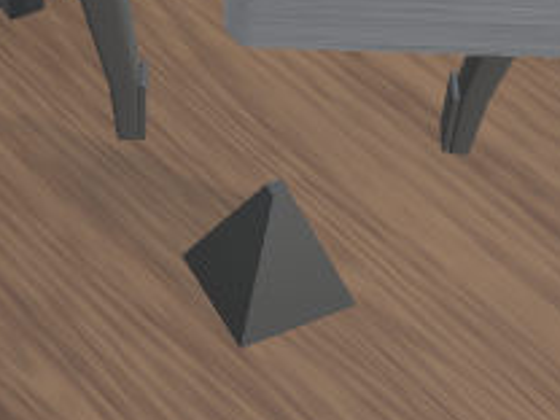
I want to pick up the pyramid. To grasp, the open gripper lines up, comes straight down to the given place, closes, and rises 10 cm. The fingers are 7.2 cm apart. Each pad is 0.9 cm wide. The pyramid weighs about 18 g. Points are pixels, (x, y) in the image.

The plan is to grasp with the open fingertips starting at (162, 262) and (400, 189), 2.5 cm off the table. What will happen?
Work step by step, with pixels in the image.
Way in: clear.
The fingers overlap it by 1.5 cm from their tips.
Width at the pads: 1.6 cm
Once gripped, the pads press on it about 20° from head-on.
Weight: about 18 g
Center of mass: (270, 254), 0.2 cm horizontally from the middle of where it's gripped
The pads can hold that.
Answer: It's held firmly, and lifts cleanly.
